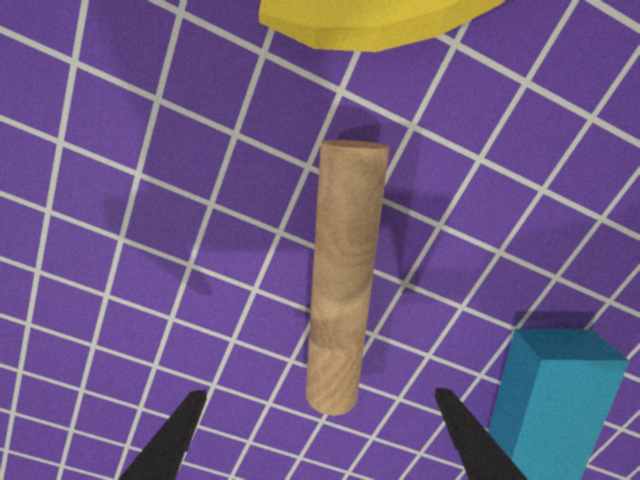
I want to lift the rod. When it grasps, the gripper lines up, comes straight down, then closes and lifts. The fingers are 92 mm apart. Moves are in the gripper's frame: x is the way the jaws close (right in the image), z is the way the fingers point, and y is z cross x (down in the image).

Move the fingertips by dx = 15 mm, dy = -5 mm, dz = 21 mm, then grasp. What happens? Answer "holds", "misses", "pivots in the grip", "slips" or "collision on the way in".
slips

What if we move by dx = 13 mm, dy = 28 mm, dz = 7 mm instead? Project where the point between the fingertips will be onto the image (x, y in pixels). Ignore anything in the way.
(349, 429)

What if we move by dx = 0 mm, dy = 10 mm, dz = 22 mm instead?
(320, 373)
